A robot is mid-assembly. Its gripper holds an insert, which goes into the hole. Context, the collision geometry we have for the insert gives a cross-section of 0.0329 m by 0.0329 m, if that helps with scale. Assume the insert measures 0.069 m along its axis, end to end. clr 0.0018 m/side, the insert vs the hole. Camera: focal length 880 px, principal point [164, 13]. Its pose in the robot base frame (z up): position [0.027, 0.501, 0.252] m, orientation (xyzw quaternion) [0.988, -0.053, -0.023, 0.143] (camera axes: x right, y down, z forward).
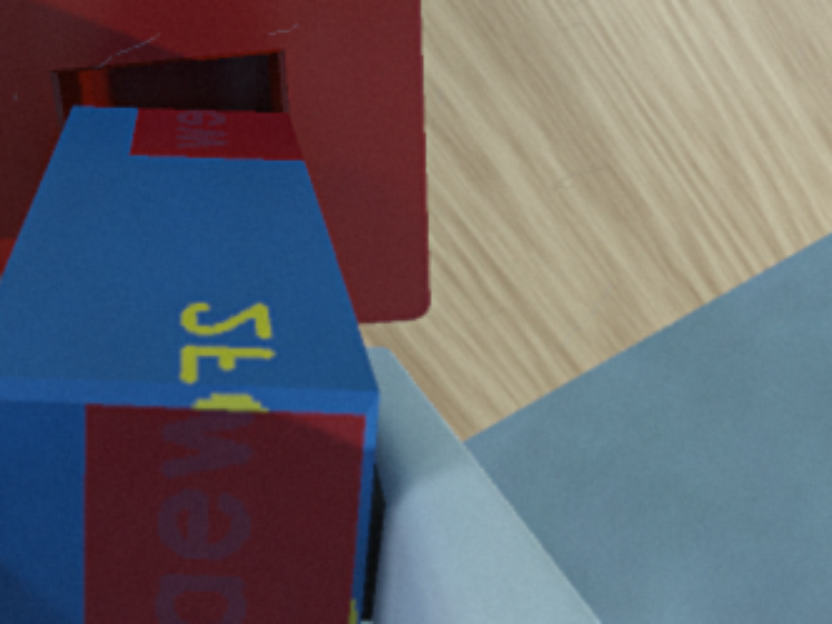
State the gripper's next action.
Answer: Swing the insert's rear end 4° to the far side, pivoting on its tip. Roll it 8° counterclockwise, as seen from its rear end. Shift the insert 1.8 mm to the near side. Then guide it straight in.
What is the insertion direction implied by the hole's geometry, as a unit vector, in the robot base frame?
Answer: [0.00, 0.00, -1.00]
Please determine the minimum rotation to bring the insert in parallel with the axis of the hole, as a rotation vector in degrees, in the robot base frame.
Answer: [4, 0, 0]
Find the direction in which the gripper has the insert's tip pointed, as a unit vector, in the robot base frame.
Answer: [-0.01, -0.07, -1.00]
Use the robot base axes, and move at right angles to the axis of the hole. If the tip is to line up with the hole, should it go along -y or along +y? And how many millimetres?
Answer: +y, 1.8 mm
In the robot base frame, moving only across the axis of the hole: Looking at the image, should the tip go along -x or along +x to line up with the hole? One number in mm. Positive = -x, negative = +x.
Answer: -0.2
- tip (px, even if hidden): [177, 206]
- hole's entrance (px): [178, 166]
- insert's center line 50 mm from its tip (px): [169, 415]
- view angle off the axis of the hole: 26°
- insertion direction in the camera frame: [0.03, -0.28, 0.96]
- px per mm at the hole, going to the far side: 5.4
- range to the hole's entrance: 15.1 cm
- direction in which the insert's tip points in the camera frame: [0.03, -0.21, 0.98]
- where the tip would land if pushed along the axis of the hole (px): [178, 176]
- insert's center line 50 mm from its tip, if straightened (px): [170, 445]
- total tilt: 4°
